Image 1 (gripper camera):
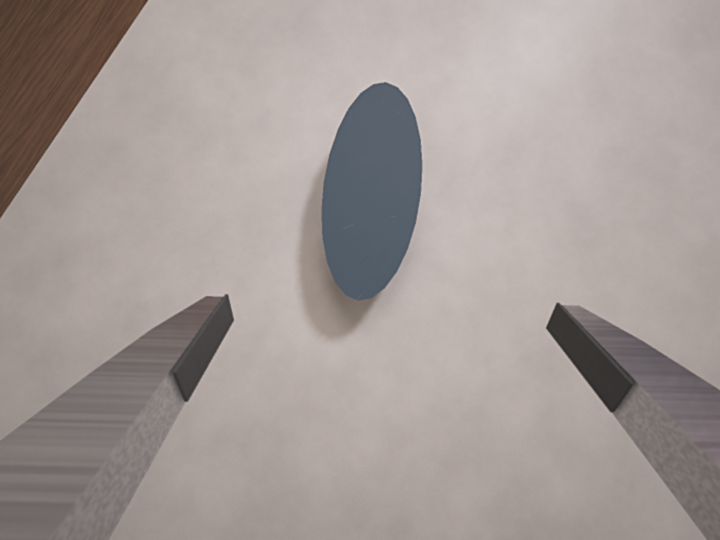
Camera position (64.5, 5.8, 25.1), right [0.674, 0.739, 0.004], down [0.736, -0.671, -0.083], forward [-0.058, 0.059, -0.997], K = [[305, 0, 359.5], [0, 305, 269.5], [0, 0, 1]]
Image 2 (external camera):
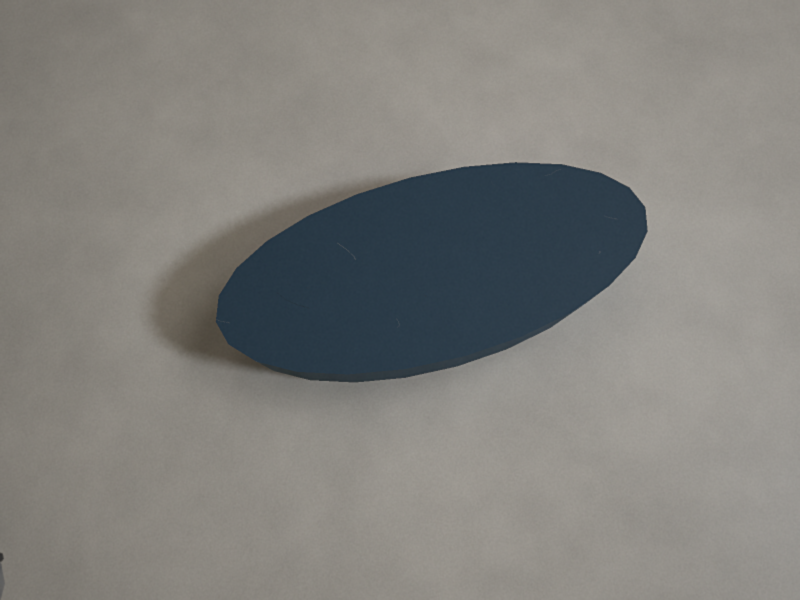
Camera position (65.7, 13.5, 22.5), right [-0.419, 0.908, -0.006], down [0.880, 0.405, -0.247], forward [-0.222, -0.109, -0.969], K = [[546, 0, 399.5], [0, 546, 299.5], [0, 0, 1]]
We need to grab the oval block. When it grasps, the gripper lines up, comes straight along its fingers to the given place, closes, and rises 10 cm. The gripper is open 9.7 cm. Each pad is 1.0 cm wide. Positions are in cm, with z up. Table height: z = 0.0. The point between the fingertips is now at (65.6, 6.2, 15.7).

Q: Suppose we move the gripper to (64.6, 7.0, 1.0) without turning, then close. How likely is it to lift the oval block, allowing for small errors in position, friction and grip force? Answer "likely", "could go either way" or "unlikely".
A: unlikely
